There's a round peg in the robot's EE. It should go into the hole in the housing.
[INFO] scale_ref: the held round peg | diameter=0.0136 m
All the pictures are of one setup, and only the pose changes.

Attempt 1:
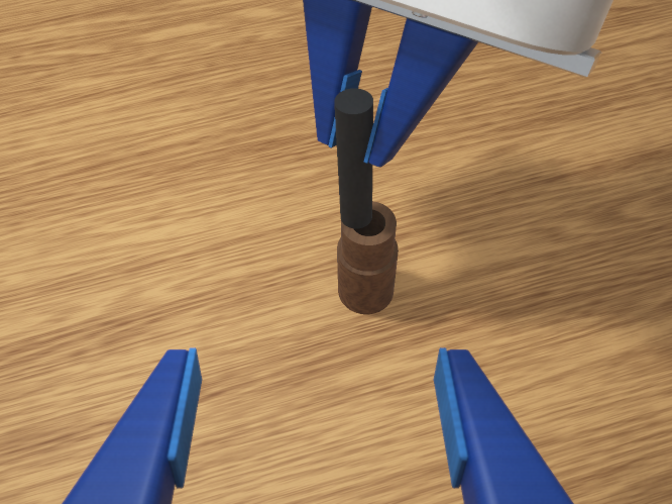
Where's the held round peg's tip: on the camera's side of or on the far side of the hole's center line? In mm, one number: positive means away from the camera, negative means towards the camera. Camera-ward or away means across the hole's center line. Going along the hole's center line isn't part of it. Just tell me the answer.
2.9

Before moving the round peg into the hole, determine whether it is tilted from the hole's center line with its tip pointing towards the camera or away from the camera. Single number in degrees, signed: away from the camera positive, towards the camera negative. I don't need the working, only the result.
-1.8

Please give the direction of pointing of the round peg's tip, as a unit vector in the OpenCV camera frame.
[0.06, 0.60, 0.80]

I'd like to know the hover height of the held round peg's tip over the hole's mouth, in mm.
0.4

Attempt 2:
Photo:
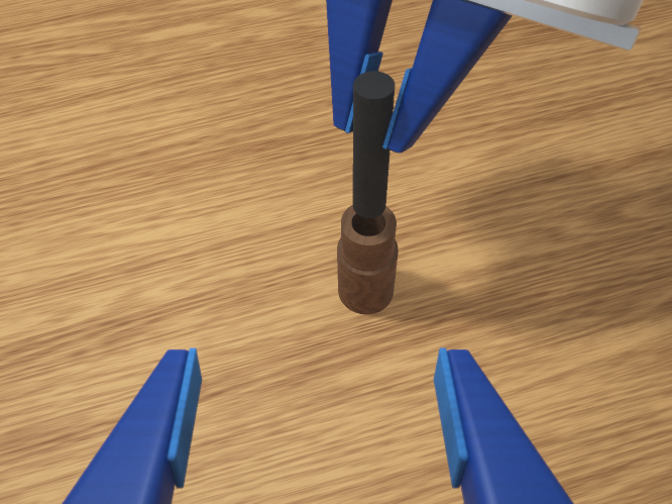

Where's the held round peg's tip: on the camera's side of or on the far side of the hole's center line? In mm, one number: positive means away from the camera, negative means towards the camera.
0.0

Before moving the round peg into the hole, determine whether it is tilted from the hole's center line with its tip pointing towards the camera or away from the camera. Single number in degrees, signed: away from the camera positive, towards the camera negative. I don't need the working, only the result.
0.0

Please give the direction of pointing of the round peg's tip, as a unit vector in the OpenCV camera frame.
[0.04, 0.58, 0.82]

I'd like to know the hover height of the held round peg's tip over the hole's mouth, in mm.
11.9

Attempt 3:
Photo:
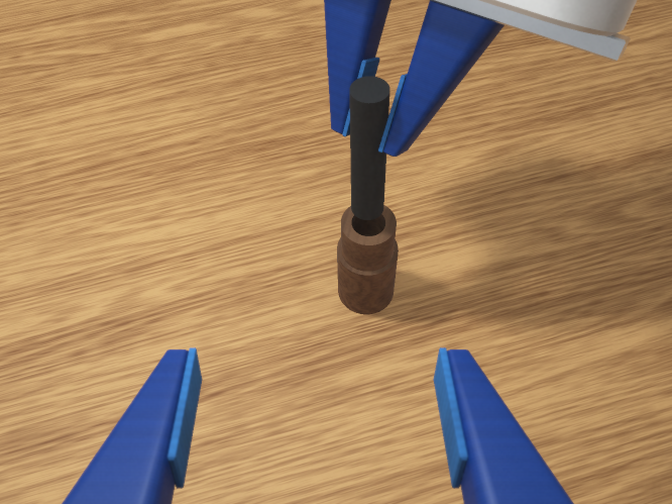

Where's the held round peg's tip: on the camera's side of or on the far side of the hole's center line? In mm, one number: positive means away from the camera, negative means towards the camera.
2.4

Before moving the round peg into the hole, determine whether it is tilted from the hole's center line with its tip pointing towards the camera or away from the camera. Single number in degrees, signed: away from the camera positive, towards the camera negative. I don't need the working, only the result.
-0.5

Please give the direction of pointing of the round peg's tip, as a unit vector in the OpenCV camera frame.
[0.05, 0.58, 0.81]

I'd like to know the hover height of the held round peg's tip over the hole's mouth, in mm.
7.3

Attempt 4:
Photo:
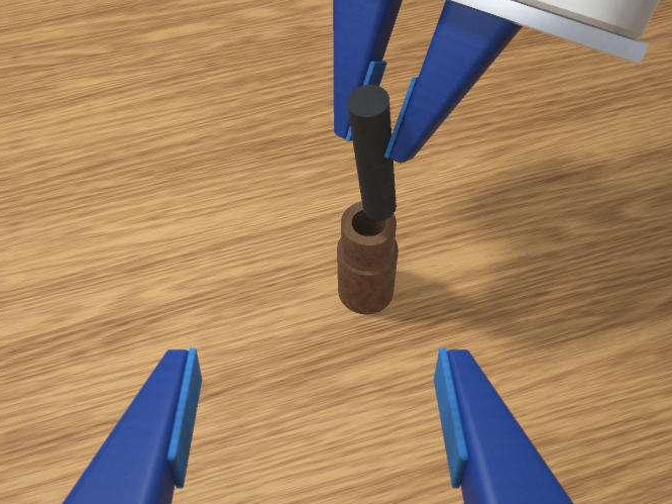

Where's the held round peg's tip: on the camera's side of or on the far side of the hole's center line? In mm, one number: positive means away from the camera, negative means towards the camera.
-1.2

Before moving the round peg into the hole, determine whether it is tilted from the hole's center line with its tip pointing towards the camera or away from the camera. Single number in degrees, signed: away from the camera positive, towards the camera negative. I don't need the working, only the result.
6.2

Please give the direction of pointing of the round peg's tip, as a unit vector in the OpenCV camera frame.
[0.14, 0.49, 0.86]

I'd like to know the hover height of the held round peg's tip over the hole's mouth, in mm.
12.9

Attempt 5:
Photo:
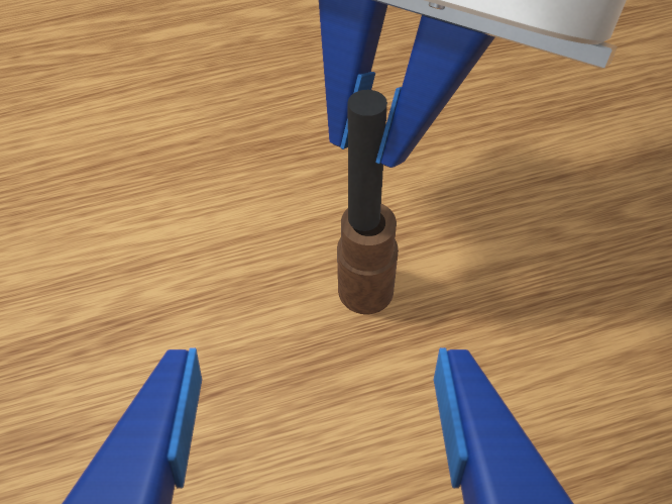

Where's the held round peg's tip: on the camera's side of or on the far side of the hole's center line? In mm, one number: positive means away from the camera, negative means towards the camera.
1.3

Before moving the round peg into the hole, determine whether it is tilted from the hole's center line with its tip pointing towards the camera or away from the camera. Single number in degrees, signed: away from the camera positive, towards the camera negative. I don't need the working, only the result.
-2.0

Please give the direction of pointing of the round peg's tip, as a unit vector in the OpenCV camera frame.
[0.04, 0.61, 0.80]

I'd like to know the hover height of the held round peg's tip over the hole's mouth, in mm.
1.1

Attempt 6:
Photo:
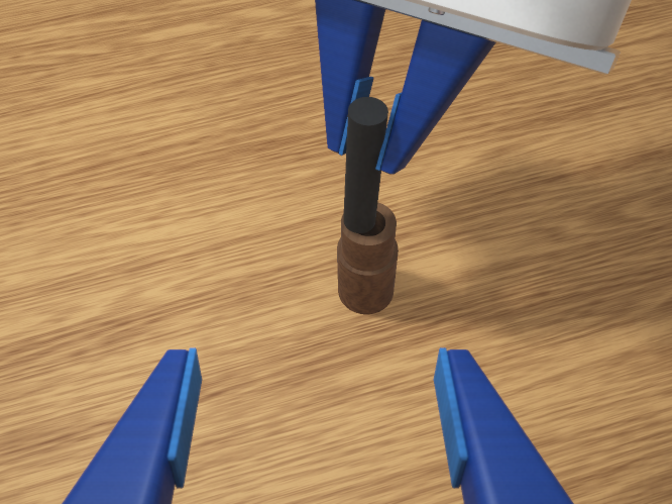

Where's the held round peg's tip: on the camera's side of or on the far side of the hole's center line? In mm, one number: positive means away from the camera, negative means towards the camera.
-0.6

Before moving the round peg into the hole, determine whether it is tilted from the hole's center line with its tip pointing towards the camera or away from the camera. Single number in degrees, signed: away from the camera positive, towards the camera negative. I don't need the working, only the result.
1.2

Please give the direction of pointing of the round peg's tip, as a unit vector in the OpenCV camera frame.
[0.01, 0.56, 0.83]

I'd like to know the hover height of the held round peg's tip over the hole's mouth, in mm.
2.3

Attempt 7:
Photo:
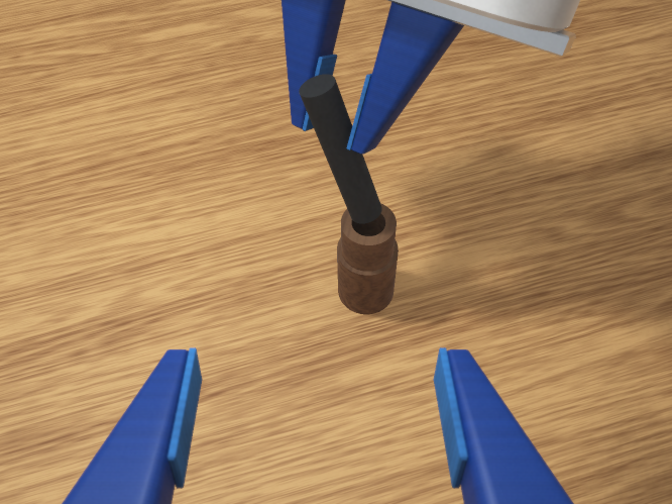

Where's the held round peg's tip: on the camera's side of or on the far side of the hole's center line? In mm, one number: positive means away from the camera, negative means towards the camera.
1.1

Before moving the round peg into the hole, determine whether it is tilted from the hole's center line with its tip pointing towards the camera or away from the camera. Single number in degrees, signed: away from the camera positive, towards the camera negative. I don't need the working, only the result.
-8.5

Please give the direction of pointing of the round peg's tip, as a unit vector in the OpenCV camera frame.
[0.32, 0.67, 0.67]

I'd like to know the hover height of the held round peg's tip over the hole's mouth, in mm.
5.9

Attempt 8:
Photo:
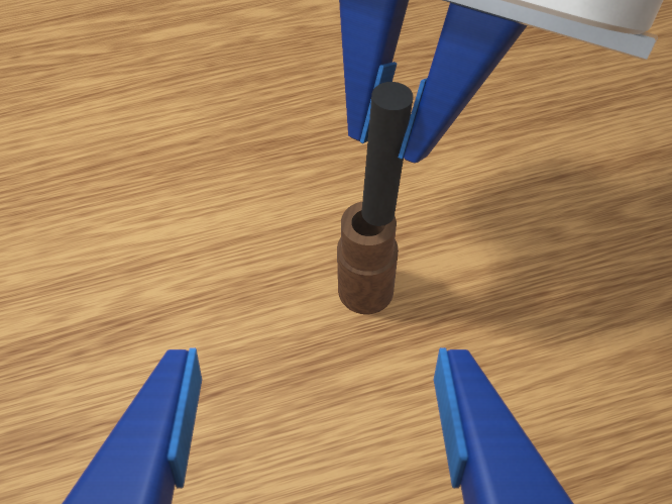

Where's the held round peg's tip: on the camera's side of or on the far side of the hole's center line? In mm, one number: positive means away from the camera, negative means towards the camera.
-1.7

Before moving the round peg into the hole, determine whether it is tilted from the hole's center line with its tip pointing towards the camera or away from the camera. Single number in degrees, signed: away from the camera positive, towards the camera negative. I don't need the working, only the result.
0.2

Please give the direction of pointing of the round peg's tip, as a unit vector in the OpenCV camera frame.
[0.00, 0.57, 0.82]

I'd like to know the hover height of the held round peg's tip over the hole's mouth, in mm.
9.2
